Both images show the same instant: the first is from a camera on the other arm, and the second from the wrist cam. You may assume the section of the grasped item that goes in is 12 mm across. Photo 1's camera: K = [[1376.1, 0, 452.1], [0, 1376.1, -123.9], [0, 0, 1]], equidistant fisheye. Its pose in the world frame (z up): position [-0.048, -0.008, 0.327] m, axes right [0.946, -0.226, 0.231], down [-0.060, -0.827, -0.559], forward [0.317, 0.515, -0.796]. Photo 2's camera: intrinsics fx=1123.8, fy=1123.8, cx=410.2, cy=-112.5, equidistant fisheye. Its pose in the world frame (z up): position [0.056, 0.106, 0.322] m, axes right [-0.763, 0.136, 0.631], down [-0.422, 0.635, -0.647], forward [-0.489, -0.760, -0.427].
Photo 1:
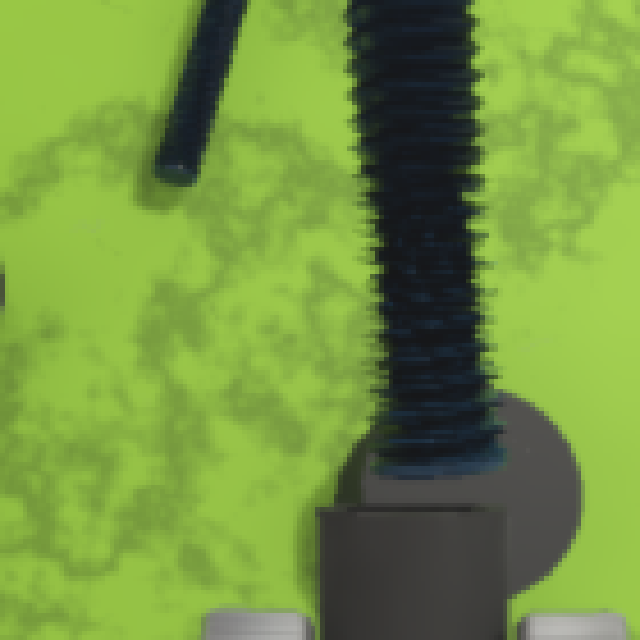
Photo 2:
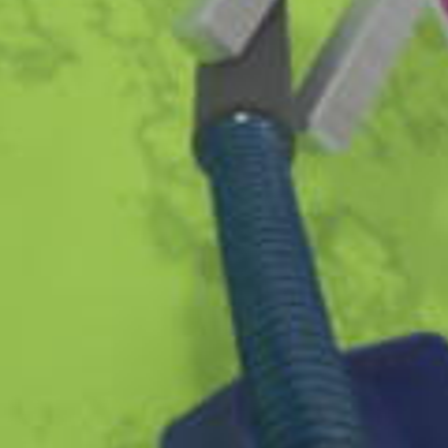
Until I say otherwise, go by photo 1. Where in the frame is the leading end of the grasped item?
(439, 469)

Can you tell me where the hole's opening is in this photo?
(412, 508)

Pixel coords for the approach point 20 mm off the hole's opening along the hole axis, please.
(410, 276)

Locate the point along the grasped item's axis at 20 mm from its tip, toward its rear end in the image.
(424, 232)

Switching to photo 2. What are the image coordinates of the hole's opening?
(243, 147)

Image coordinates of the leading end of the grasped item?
(243, 145)

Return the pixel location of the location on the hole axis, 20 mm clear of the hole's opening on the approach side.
(245, 238)

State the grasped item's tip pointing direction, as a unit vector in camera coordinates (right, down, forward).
[-0.24, -0.39, 0.89]

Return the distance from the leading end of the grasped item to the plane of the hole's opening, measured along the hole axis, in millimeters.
3.4

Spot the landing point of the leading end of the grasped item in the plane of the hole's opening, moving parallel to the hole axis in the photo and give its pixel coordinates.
(243, 131)

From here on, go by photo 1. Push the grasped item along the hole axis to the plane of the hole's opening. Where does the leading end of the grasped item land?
(440, 509)

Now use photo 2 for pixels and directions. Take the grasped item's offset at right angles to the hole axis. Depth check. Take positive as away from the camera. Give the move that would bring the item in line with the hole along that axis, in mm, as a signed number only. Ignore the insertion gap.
+3.0

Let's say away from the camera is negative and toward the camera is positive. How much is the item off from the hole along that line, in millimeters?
+3.0 mm

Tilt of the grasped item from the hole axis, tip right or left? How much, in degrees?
7° left

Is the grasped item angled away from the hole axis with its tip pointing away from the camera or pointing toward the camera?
away

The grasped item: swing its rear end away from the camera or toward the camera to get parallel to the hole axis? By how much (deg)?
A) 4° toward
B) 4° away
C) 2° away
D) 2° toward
C

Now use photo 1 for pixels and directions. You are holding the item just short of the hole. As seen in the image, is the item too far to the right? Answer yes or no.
Yes
